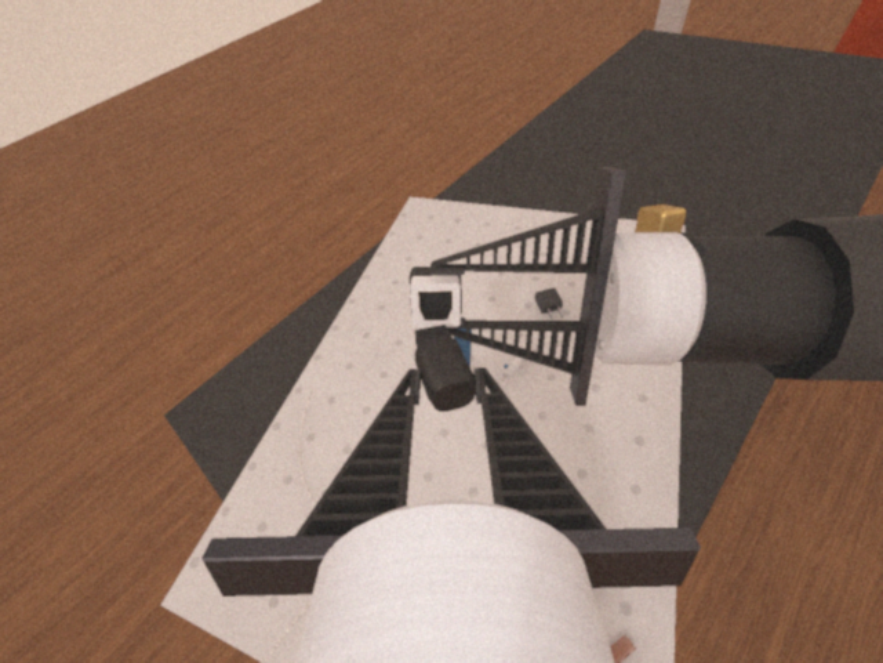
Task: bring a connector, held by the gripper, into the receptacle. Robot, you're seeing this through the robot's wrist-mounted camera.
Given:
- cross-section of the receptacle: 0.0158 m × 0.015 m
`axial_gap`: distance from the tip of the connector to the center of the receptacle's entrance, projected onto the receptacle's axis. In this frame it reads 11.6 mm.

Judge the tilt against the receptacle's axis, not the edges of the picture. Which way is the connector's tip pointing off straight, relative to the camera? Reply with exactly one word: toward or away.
toward

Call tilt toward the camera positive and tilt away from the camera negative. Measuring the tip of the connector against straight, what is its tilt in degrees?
+13.2°

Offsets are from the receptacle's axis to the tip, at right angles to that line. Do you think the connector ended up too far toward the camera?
No

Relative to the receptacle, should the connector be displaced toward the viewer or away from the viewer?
Toward the viewer

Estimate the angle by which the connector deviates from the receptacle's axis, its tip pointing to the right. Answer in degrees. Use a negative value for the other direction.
-17.7

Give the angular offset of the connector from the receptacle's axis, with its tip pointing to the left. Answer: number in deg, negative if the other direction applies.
17.7

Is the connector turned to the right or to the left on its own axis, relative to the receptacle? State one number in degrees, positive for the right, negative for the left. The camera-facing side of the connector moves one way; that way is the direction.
0.0

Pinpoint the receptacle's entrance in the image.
(435, 305)

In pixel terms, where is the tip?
(430, 337)

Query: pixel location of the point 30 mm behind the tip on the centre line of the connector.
(449, 383)

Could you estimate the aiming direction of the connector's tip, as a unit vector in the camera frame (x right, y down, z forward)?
[-0.30, -0.63, 0.72]

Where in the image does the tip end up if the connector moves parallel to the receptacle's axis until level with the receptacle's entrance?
(430, 326)

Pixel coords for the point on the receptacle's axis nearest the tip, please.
(435, 316)

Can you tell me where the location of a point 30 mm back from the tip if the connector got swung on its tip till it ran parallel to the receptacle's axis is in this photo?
(428, 372)
